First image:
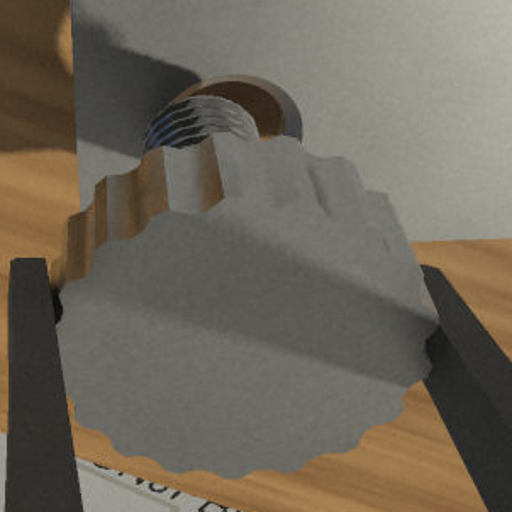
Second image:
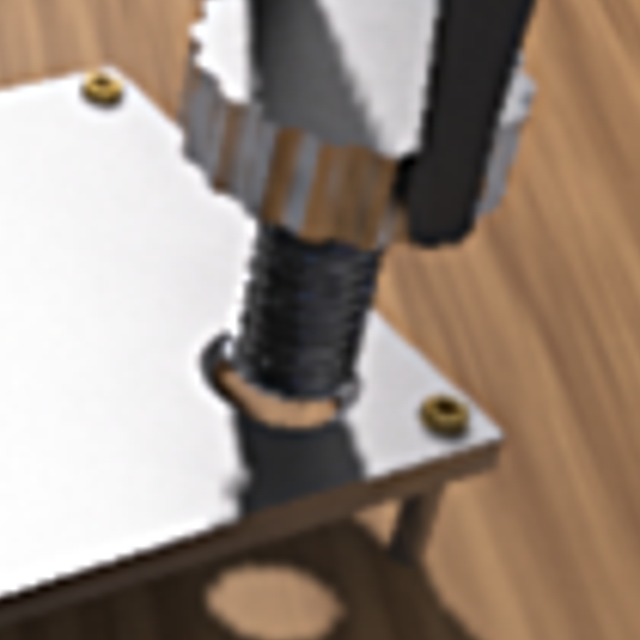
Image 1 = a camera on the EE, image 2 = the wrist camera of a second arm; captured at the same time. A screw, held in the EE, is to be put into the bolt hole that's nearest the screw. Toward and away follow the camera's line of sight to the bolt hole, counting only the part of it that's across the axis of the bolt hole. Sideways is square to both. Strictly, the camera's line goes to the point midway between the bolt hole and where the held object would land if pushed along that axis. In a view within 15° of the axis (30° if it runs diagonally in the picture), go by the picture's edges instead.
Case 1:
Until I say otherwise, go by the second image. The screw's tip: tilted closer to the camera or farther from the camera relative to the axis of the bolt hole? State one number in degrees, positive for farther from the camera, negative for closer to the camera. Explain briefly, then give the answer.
If it were straight, the screw would be seen about 54° from end-on
It's seen about 53° from end-on
Its back end leans 54 - 53 = 1° closer to the camera, so its tip points farther from the camera
Final answer: 1
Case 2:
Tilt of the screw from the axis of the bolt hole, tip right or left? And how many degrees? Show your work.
Tip at (290, 366)
30 mm back along its center line: (339, 161)
If it were straight, that would be at (338, 158)
The difference has a component of 1.1 px right
At about 8.77 px/mm, that's 1.1 / 8.77 = 0.1 mm
Its back end leans asin(0.1 / 30) = 0° that way
Final answer: 0°
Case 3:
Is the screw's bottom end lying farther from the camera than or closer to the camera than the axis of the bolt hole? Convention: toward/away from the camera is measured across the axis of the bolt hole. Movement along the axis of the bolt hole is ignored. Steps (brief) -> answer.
The second image: tip at (290, 366), bolt hole at (280, 373)
The first image: tip at (198, 144), bolt hole at (226, 140)
Let g be the gap along the axis, d the offset away from the second image's camera, and s the offset to the right in the second image
s ≈ 1.1 mm
In the second image it looks 1.2 mm out along the axis: 0.81 g + 0.59 d = 1.2
In the first image it looks -3.7 mm across the axis (right is positive): 0.55 d - 0.83 s = -3.7
Solving: g = 5.2 mm, d = -5.1 mm
Final answer: closer
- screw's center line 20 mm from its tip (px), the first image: (211, 224)
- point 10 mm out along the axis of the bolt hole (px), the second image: (294, 309)
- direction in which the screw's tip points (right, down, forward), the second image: [-0.10, 0.75, 0.65]
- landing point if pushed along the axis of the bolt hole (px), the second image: (283, 399)
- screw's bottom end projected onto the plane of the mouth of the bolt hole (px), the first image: (194, 126)
